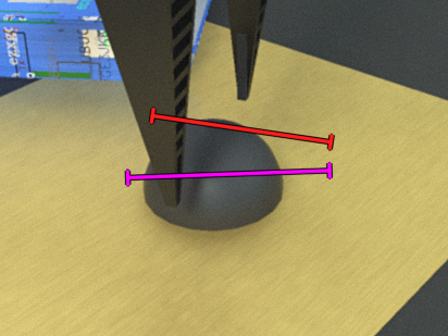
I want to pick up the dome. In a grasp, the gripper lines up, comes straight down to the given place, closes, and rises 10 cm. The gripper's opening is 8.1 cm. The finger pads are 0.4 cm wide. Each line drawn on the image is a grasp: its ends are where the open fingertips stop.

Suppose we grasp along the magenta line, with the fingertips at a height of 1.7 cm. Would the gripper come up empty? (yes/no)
yes
